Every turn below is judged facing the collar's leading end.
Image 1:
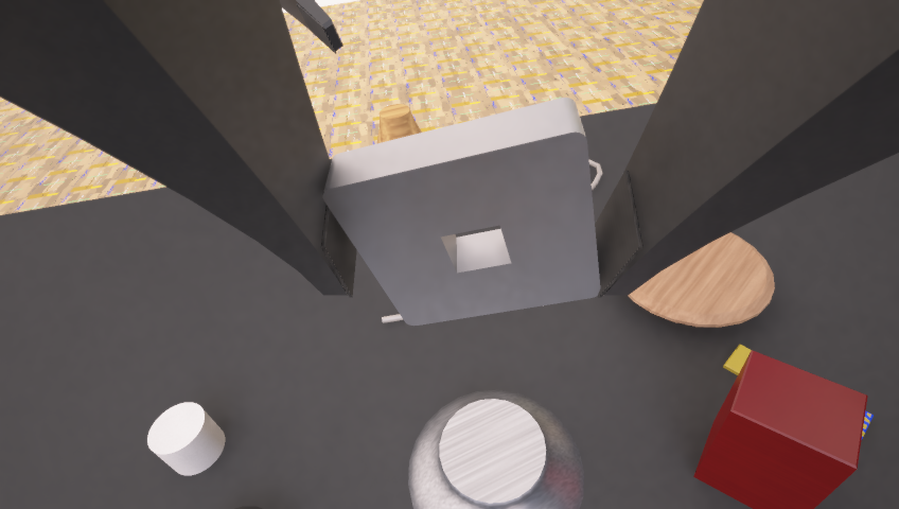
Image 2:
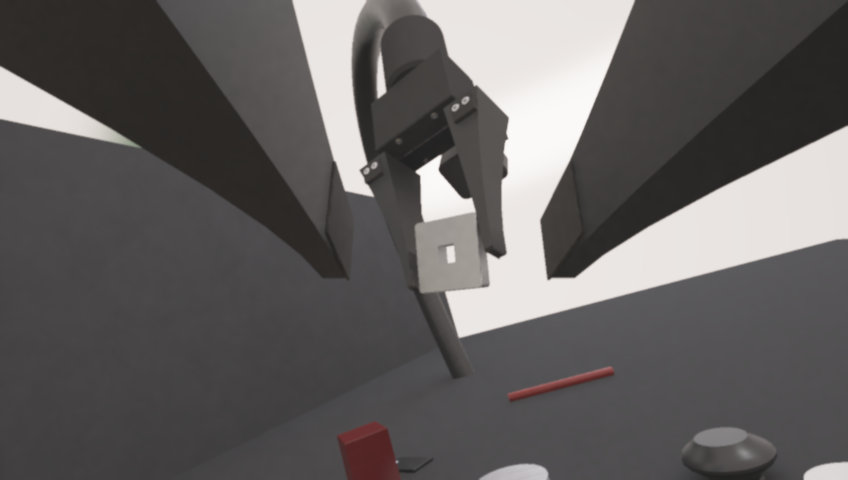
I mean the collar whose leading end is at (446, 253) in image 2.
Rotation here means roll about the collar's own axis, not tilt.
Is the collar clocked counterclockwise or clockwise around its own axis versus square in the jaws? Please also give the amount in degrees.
16° clockwise
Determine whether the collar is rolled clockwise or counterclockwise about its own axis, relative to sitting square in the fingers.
clockwise
